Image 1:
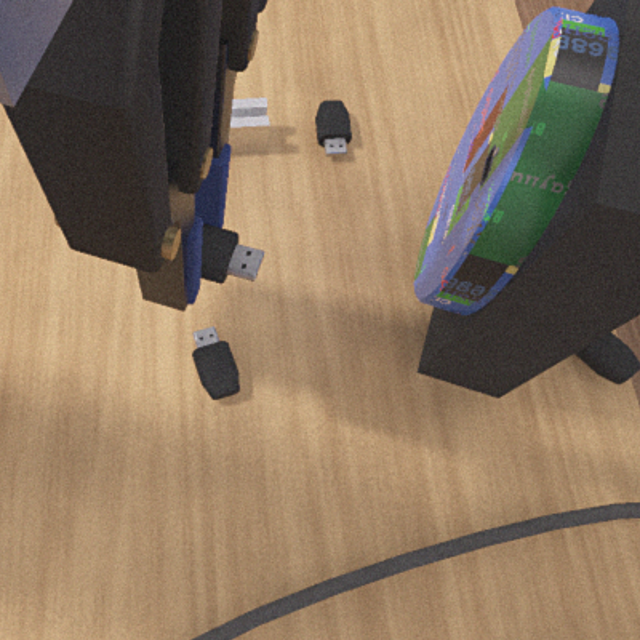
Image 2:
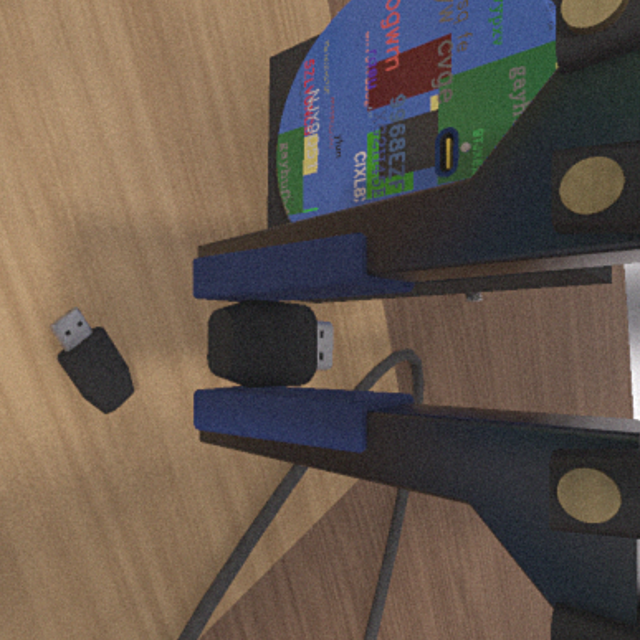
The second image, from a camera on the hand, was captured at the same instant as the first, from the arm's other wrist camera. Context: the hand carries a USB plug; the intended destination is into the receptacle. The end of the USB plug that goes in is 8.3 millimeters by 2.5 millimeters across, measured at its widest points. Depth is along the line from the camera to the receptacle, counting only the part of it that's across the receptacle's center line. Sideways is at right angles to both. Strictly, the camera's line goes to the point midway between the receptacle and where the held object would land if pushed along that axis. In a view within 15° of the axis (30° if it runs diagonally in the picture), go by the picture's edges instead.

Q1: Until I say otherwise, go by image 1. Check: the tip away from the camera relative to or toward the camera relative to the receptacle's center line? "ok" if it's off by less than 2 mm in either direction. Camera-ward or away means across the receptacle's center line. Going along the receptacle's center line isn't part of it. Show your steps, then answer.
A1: Image 1: tip at (259, 266), receptacle at (488, 165)
Image 2: tip at (327, 345), receptacle at (446, 152)
Let g be the gap along the axis, d the offset away from image 1's camera, and s the offset downward in image 1
s ≈ 35.3 mm
In image 1 it looks 36.5 mm out along the axis: 0.98 g + 0.2 d - 0.02 s = 36.5
In image 2 it looks -2.4 mm out along the axis: 0.51 g + 0.86 d - 0.02 s = -2.4
Solving: g = 43.7 mm, d = -27.9 mm
So: toward
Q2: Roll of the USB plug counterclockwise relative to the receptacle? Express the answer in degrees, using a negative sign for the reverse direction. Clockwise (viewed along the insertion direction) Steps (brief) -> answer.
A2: Across its tip, its midline runs from (254, 281) to (265, 252)
Matched to the receptacle, that would run from (254, 281) to (265, 252)
So it's rolled about 0°
So: 0
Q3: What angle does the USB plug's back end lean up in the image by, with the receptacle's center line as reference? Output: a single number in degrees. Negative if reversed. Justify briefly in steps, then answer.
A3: Tip at (259, 266)
10 mm back along its center line: (219, 255)
If it were straight, that would be at (219, 254)
The difference has a component of 1.4 px down in the image
At about 4.31 px/mm, that's 1.4 / 4.31 = 0.3 mm
Its back end leans asin(0.3 / 10) = 2° that way, so its tip points up in the image
So: -2
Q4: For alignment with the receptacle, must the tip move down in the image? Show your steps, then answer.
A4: Tip at (259, 266), receptacle at (488, 165)
Gap along the axis ≈ 43.8 mm
Pushed straight in, it lands at (448, 323)
Its miss has a component of 164.5 px down in the image
Scale that way ≈ 4.66 px/mm
Offset = 164.5 / 4.66 = 35.3 mm
So: no
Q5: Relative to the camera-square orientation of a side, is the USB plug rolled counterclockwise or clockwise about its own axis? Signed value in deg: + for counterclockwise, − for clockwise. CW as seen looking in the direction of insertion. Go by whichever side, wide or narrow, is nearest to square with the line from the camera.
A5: 32
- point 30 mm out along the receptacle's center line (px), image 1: (367, 134)
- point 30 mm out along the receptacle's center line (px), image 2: (378, 108)
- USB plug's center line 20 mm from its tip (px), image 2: (243, 343)
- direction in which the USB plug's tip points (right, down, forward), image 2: [0.72, 0.00, 0.69]
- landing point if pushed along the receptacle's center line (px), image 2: (439, 350)
